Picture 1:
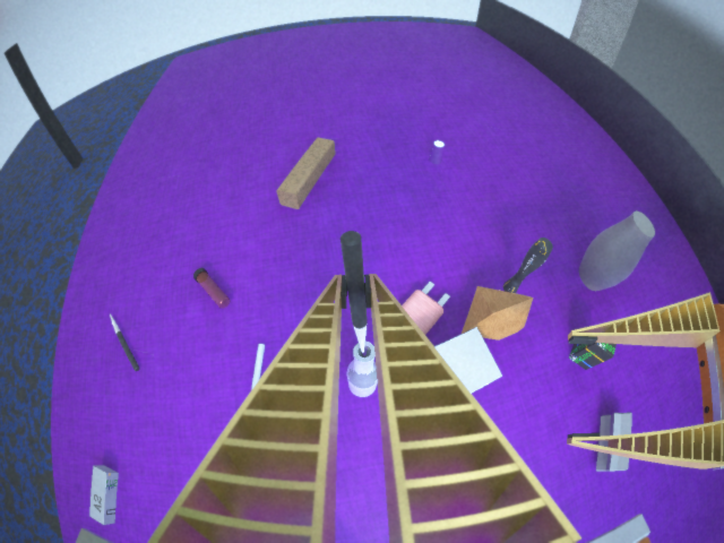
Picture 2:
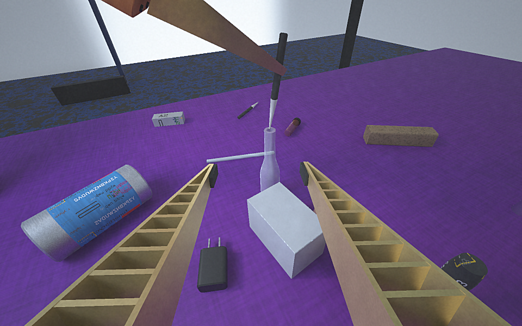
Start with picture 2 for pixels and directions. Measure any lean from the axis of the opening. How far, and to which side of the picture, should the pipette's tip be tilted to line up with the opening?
8° to the right

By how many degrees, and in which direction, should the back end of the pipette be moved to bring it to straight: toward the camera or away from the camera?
6°, toward the camera

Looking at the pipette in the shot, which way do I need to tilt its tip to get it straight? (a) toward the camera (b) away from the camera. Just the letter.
b
